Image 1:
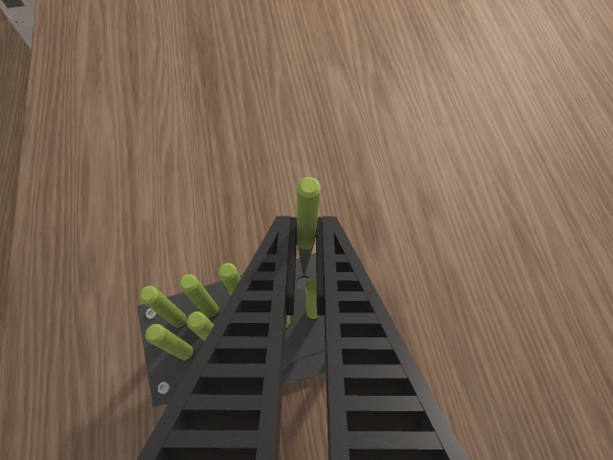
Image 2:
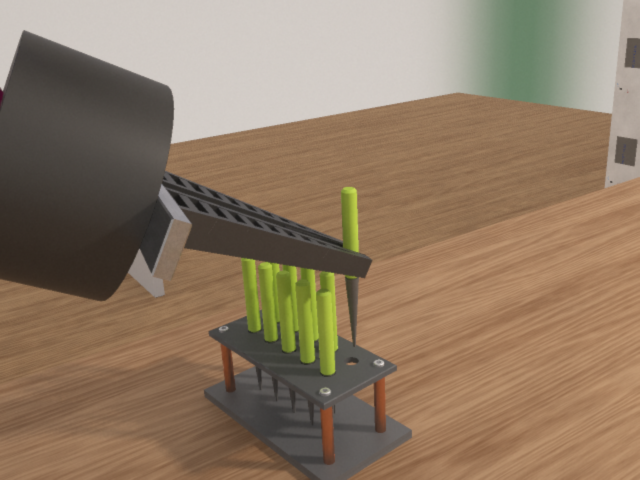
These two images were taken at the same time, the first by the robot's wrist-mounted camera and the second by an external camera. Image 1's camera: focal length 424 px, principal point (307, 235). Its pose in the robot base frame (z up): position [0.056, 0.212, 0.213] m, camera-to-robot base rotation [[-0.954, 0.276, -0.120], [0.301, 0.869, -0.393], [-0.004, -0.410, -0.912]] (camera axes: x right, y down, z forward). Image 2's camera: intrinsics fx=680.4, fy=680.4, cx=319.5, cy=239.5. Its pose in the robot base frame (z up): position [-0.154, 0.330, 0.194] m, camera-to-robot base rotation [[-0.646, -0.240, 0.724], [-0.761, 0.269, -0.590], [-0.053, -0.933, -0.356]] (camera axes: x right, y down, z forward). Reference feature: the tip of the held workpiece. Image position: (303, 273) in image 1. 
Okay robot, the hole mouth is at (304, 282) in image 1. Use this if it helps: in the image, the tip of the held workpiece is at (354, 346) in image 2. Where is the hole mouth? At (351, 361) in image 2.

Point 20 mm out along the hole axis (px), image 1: (303, 266)
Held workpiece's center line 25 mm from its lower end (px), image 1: (305, 251)
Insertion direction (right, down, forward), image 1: [0.00, 0.41, 0.91]
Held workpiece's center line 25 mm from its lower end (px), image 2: (352, 295)
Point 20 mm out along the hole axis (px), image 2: (349, 320)
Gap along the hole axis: 7 mm
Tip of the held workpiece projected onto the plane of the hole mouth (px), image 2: (355, 360)
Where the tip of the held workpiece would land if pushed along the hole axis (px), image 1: (304, 278)
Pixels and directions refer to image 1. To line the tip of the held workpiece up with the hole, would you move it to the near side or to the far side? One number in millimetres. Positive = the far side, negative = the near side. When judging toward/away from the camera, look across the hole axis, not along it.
-2
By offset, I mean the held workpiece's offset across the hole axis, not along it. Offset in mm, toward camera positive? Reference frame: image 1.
-2 mm
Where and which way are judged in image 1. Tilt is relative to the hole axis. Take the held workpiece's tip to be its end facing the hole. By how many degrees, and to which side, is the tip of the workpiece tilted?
2° to the left
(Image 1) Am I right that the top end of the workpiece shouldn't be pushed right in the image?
Yes
